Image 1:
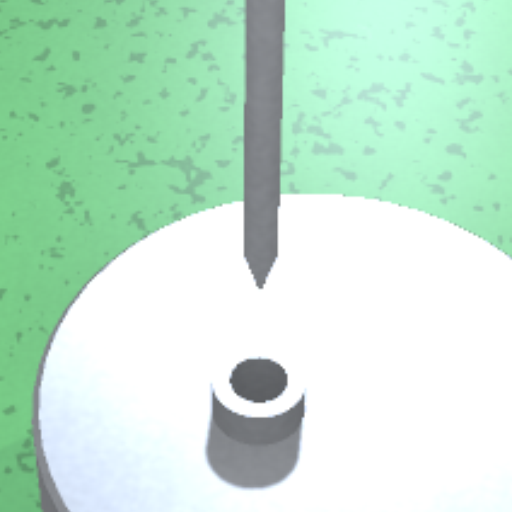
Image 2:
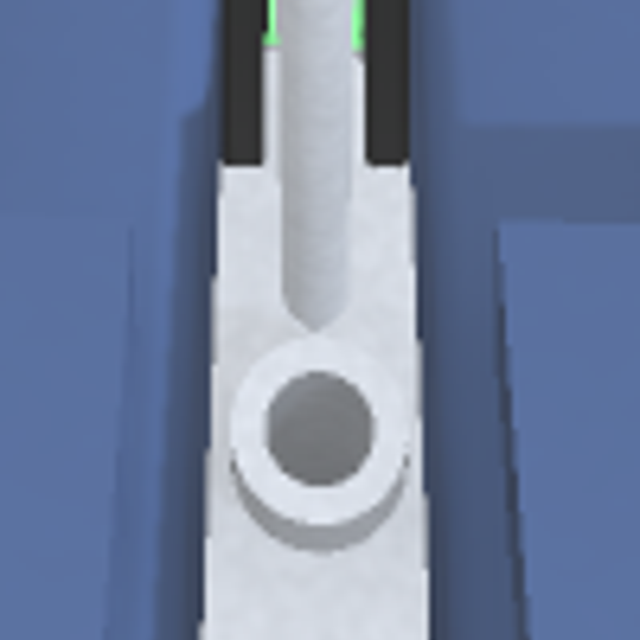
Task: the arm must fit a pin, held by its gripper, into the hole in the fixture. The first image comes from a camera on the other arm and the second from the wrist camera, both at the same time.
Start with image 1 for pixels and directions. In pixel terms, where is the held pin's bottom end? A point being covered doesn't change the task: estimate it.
(260, 287)
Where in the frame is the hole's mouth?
(258, 379)
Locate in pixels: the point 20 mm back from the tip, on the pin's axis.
(263, 75)
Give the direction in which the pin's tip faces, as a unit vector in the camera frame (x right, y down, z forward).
[0.00, 0.65, 0.76]
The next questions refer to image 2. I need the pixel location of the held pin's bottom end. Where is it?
(315, 327)
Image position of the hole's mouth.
(319, 428)
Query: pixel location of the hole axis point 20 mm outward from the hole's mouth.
(319, 233)
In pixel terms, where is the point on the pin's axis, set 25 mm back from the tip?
(314, 36)
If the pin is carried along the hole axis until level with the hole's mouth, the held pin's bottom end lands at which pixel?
(315, 424)
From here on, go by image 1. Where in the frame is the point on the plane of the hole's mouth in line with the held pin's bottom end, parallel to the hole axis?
(257, 381)
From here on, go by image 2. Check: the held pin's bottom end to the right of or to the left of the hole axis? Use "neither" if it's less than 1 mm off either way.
neither
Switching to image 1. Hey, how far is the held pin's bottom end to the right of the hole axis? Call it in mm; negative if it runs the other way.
-0.1
